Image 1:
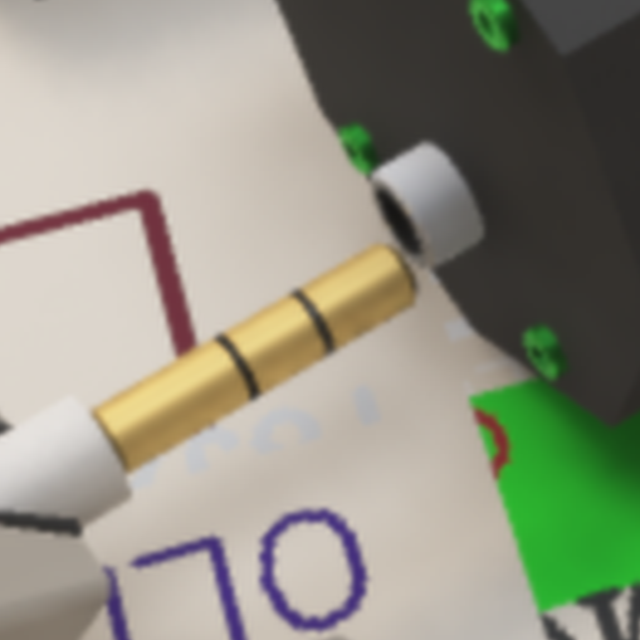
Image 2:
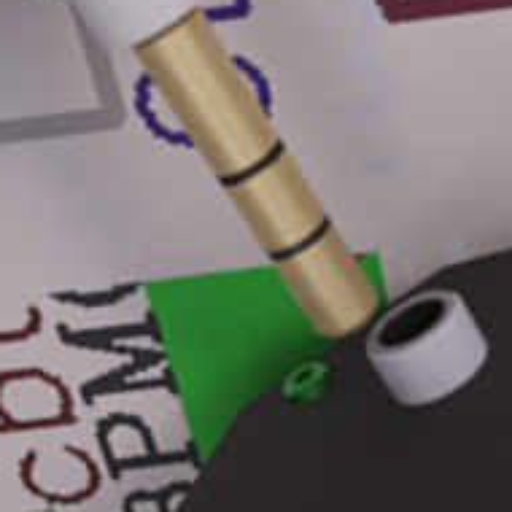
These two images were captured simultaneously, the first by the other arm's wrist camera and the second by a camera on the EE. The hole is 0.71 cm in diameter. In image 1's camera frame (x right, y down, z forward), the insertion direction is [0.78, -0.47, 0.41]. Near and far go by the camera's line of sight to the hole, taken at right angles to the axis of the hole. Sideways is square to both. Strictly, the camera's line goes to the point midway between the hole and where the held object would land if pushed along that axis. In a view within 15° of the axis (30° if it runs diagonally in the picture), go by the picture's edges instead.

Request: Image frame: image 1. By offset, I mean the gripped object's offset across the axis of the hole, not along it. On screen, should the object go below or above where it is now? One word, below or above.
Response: above

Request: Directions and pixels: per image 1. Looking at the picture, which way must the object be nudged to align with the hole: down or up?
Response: Up

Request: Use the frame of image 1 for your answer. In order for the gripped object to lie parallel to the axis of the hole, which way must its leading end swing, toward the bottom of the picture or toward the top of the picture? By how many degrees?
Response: Down, 0.2°

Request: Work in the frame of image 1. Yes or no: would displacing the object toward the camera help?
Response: No
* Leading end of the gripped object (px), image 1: (403, 268)
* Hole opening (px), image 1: (399, 222)
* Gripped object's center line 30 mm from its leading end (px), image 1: (100, 447)
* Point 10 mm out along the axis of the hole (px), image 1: (301, 278)
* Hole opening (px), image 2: (411, 322)
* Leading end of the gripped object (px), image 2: (352, 321)
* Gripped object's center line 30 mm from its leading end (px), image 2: (157, 15)
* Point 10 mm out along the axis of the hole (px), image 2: (355, 231)
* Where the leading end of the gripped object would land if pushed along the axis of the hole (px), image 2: (366, 343)
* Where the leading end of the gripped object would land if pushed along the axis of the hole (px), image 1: (428, 254)

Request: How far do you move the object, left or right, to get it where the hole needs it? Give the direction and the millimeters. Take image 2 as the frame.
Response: 4.5 mm right
